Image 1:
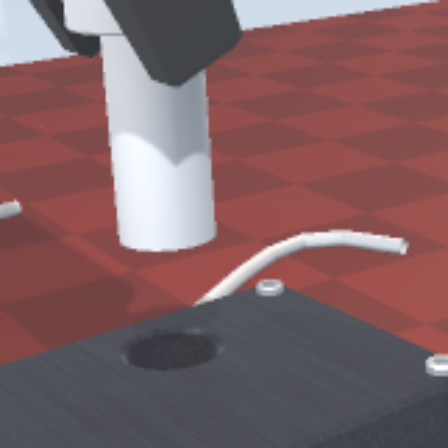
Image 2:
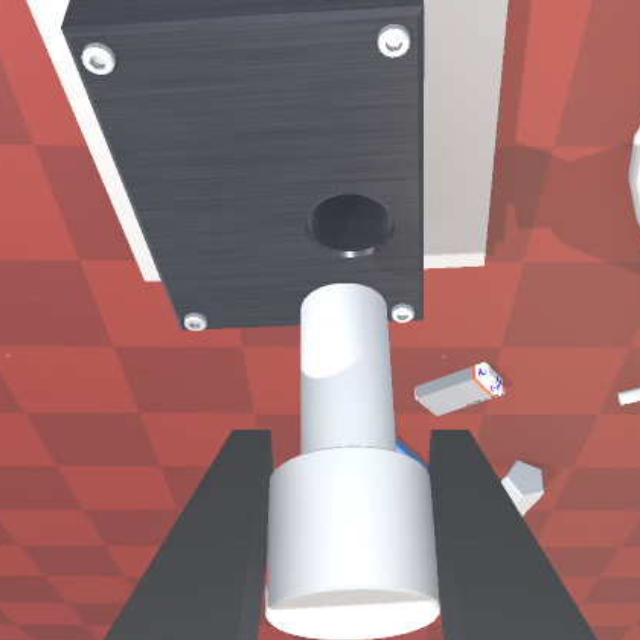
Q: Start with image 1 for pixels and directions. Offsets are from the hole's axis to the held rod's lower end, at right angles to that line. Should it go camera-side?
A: No.

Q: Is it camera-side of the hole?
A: Yes.

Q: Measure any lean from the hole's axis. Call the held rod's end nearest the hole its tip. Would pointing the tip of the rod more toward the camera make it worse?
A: Yes

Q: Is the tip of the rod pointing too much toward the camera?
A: Yes

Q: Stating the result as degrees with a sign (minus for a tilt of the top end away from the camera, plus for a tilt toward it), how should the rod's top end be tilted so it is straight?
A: +2°

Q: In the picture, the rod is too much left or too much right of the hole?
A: Too much right
